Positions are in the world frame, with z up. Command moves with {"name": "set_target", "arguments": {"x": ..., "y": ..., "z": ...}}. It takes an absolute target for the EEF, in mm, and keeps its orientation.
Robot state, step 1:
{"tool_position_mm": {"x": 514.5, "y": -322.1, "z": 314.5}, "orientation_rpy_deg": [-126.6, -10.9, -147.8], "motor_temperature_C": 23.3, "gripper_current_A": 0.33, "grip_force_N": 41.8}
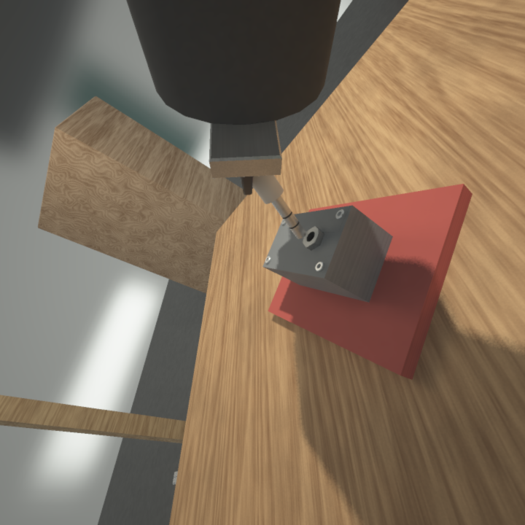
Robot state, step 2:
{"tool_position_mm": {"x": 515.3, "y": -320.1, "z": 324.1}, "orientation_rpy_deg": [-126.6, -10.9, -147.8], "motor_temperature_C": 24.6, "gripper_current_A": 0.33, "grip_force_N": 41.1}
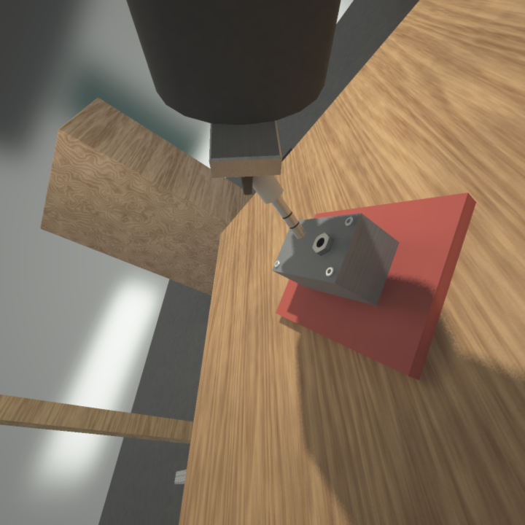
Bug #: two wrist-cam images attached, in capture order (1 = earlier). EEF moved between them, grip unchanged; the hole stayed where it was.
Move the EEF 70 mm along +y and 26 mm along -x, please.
{"name": "set_target", "arguments": {"x": 489.3, "y": -250.1, "z": 324.1}}

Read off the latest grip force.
41.1 N
